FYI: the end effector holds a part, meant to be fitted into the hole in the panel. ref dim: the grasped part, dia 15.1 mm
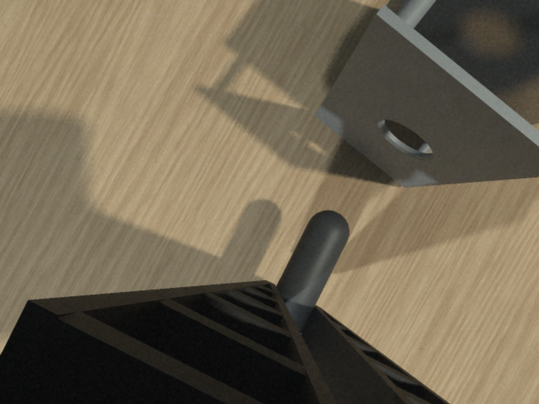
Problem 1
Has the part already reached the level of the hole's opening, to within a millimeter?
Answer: no
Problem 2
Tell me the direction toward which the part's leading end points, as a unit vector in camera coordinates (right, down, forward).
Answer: [0.45, -0.89, 0.00]
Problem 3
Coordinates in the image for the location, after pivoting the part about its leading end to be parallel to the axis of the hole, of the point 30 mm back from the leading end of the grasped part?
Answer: (284, 279)
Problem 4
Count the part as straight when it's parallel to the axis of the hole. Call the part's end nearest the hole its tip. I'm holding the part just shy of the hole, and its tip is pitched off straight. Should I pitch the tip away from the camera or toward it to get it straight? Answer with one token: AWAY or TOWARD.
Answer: AWAY
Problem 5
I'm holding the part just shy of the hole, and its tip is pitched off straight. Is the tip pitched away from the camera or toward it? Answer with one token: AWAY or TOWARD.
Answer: TOWARD
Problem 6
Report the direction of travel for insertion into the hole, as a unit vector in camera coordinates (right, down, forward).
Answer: [0.62, -0.78, 0.00]
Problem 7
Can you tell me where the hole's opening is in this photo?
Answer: (404, 140)
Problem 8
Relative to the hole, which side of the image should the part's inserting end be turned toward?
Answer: Right
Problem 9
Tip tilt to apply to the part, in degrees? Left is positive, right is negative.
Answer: -12°
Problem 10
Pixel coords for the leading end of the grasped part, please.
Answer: (337, 212)
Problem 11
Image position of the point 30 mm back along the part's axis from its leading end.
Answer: (298, 288)
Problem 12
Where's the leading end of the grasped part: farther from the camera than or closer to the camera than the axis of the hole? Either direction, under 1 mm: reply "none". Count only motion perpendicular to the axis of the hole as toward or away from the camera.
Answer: farther
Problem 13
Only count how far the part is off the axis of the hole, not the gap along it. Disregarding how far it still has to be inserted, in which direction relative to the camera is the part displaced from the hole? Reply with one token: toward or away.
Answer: away
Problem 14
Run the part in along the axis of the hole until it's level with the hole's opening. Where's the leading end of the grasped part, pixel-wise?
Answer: (393, 142)
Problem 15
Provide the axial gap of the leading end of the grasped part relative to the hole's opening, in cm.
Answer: 3.2 cm
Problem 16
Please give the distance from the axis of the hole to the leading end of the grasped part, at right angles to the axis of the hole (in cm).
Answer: 0.8 cm
